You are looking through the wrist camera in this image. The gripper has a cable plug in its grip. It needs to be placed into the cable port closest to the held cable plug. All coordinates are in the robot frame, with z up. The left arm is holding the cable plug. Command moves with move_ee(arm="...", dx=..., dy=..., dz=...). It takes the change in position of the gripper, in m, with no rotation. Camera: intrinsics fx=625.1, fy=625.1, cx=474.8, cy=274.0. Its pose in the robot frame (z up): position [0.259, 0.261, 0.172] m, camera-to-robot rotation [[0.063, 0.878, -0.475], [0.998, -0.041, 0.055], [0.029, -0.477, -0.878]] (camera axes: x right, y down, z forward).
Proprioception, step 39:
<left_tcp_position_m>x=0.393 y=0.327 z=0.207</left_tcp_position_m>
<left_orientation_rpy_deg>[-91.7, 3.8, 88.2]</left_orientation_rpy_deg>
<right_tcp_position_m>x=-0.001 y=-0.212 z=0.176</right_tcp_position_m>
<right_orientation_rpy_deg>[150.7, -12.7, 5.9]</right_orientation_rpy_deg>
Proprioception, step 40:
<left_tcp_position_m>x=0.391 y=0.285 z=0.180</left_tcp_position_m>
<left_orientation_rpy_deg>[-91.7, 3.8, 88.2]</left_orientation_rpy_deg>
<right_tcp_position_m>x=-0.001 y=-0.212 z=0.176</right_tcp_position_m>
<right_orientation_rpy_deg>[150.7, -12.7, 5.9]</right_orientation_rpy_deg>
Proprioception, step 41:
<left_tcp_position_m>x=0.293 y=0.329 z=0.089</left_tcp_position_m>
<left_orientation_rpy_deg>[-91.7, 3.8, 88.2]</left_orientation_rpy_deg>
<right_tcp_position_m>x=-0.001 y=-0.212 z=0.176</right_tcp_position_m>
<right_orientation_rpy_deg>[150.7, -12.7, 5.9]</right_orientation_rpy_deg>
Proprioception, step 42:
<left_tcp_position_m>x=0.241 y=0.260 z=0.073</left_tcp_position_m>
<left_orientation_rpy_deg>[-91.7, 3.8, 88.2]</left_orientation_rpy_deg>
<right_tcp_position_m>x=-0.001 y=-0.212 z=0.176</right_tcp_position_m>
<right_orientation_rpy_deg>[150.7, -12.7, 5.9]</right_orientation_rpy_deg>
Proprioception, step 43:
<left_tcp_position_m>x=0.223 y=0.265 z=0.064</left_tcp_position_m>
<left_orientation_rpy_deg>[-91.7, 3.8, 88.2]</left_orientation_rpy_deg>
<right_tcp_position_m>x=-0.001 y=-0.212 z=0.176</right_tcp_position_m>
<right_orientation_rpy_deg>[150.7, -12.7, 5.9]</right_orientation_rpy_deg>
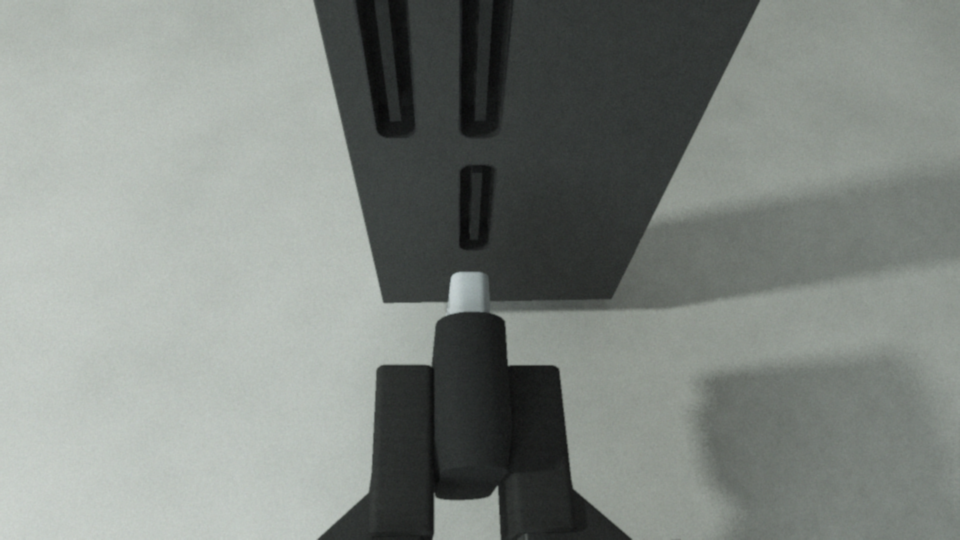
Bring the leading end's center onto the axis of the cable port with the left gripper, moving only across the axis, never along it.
move_ee(arm="left", dx=0.000, dy=0.003, dz=-0.006)
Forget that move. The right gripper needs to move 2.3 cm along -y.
move_ee(arm="right", dx=0.000, dy=-0.023, dz=0.000)
